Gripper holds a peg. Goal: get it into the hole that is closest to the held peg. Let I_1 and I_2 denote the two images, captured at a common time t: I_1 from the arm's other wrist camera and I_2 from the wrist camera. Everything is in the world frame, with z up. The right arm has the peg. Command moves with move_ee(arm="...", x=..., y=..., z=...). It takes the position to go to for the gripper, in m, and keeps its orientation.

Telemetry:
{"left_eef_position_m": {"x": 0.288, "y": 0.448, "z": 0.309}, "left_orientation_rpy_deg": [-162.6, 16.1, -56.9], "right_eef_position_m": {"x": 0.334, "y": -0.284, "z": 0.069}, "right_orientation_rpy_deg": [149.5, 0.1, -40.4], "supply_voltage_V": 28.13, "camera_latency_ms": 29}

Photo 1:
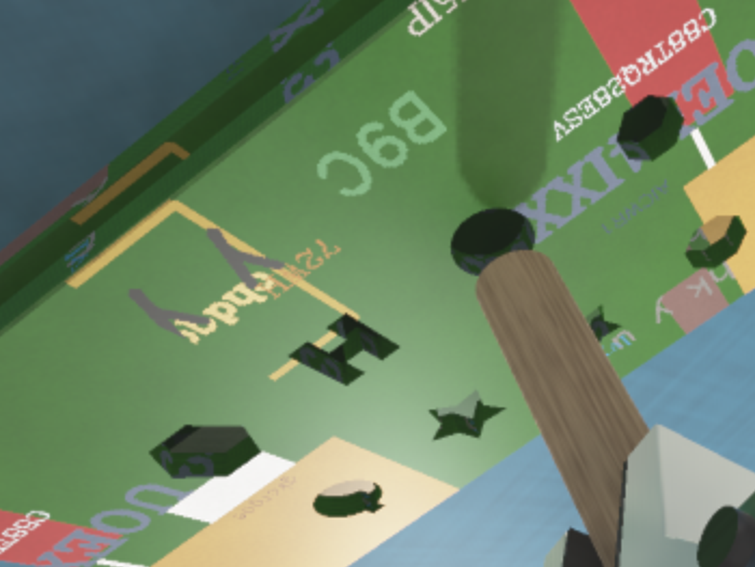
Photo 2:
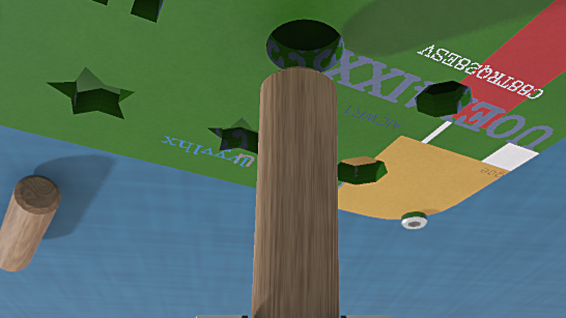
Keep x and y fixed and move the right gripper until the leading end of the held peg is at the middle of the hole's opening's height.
move_ee(arm="right", x=0.334, y=-0.284, z=0.063)
